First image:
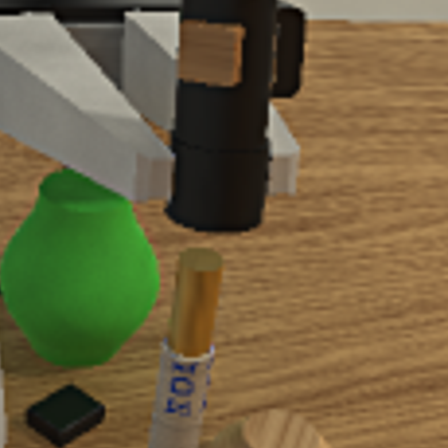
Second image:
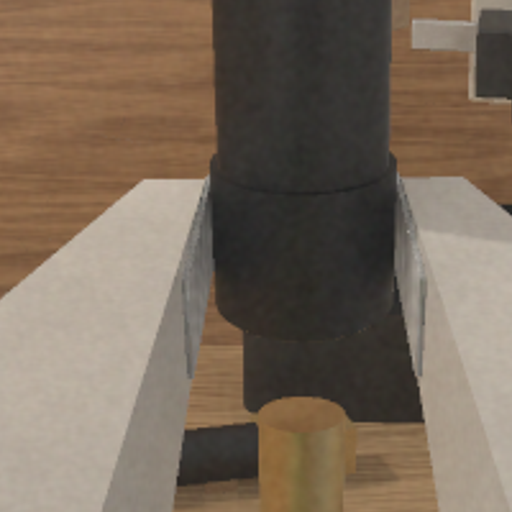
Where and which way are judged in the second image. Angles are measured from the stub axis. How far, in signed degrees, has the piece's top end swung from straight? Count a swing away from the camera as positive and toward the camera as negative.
-9°

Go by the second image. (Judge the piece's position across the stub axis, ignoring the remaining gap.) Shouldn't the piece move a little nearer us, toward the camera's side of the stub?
Yes

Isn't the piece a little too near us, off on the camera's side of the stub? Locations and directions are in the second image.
No

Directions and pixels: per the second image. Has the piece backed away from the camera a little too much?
Yes
